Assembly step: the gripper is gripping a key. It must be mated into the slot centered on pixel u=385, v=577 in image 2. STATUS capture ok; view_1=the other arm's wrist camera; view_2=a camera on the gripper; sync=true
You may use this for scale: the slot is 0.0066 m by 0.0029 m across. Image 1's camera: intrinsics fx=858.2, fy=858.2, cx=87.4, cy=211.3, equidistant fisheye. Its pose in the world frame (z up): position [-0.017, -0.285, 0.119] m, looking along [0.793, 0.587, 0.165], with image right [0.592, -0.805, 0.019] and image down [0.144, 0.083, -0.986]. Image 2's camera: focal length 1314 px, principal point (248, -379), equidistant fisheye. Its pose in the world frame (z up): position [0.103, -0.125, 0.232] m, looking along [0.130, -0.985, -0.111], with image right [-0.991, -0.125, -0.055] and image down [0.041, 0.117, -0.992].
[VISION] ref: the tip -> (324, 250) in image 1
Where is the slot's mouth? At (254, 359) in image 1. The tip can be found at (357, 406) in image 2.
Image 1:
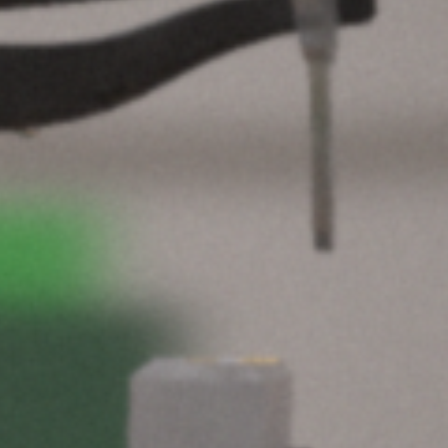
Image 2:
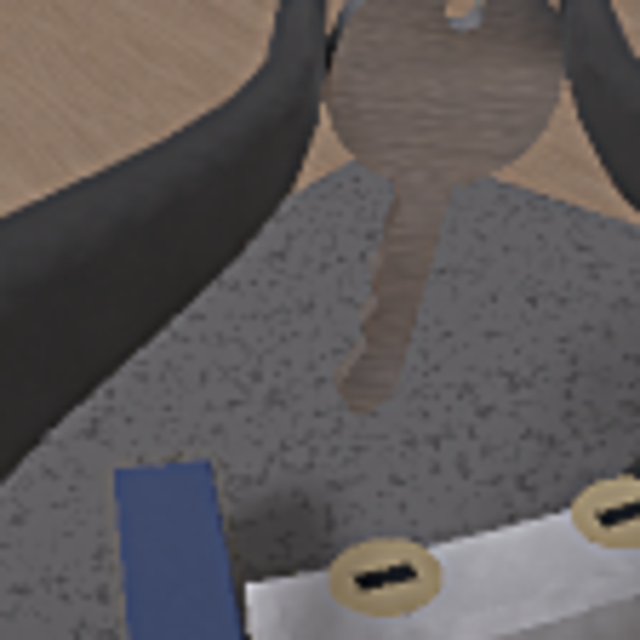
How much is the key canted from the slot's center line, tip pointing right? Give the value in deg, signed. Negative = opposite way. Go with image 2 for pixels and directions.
-14

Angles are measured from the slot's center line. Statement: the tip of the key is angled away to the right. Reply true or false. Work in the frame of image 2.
false

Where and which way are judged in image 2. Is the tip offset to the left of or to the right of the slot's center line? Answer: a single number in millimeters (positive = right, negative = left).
-2.6

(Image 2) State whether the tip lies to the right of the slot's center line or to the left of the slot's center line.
left

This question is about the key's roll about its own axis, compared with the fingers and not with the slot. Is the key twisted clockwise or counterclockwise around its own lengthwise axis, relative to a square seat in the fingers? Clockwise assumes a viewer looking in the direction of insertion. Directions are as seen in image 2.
counterclockwise

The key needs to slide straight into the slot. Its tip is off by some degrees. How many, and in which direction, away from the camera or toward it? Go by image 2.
4 degrees, toward the camera.

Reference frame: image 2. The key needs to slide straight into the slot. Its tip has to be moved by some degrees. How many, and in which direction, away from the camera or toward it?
4 degrees, away from the camera.

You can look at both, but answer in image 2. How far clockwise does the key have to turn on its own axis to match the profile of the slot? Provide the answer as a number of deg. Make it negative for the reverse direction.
-6

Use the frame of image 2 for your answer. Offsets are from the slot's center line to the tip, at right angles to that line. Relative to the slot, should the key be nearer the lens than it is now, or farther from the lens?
Nearer

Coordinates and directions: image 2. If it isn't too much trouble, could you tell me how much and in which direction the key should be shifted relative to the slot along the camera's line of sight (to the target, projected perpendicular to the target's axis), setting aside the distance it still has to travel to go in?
10.4 mm toward the camera
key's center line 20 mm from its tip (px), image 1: (322, 123)
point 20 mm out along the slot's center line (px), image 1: (257, 233)
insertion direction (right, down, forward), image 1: [-0.04, 0.99, -0.16]
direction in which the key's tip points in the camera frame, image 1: [0.03, 1.00, 0.08]
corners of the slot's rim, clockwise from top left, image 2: (352, 575), (411, 562), (419, 579), (359, 592)
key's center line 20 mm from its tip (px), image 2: (399, 254)
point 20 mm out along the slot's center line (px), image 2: (383, 447)
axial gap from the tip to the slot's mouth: 17.3 mm
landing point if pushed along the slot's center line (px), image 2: (360, 516)
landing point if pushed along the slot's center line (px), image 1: (322, 360)
